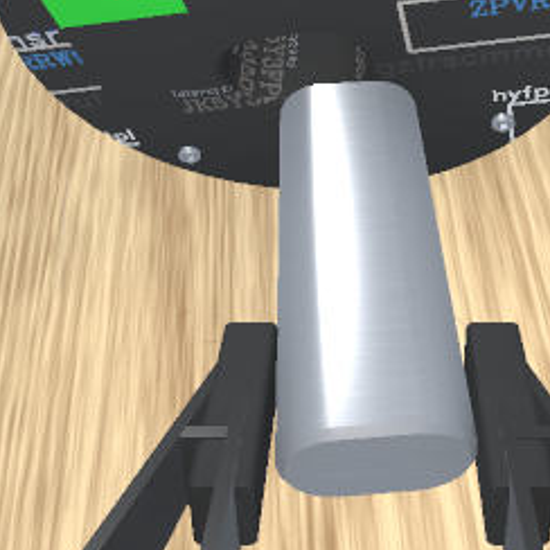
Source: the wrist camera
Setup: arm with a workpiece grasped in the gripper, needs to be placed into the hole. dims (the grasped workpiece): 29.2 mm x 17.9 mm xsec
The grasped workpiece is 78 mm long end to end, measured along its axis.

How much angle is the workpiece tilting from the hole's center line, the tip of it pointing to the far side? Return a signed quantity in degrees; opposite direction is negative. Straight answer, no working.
14
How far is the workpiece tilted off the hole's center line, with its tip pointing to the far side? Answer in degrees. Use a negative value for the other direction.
14
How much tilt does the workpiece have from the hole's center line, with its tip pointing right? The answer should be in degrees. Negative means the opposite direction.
-3
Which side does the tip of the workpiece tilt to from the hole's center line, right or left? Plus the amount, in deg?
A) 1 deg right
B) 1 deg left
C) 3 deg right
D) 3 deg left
D
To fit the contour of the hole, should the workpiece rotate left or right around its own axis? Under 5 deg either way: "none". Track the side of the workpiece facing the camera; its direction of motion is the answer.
left
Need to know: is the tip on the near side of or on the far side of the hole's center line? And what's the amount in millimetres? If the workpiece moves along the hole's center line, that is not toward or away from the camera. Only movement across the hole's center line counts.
far side, 5.7 mm
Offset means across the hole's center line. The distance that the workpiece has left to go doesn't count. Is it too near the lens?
No
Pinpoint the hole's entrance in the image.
(293, 70)
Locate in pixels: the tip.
(348, 112)
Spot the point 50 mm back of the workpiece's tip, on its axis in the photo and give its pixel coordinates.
(364, 302)
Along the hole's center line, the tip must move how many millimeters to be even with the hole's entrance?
6.1 mm
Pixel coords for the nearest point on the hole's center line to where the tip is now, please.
(292, 93)
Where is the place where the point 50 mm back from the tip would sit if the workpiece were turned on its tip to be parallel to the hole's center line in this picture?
(343, 338)
